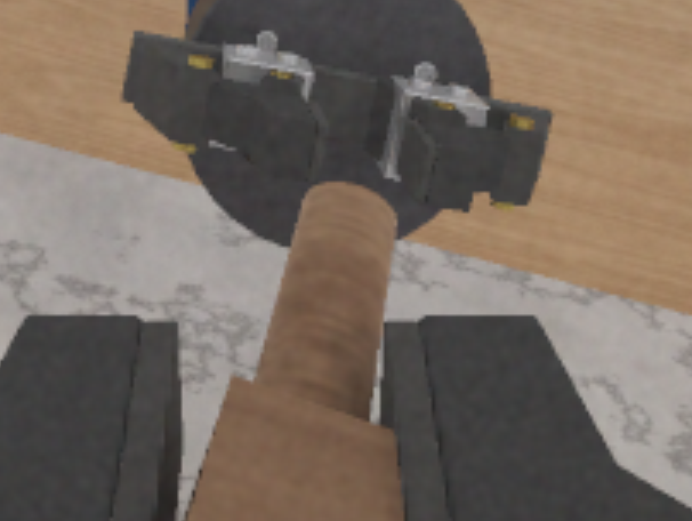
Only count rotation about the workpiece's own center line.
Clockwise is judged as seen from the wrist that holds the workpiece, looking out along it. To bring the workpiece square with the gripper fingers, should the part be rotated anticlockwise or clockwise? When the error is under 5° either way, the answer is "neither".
Anticlockwise
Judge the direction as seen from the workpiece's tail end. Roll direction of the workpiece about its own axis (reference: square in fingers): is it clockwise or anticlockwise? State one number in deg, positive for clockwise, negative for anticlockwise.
16
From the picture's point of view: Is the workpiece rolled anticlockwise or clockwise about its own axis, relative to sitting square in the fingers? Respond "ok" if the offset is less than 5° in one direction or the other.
Clockwise
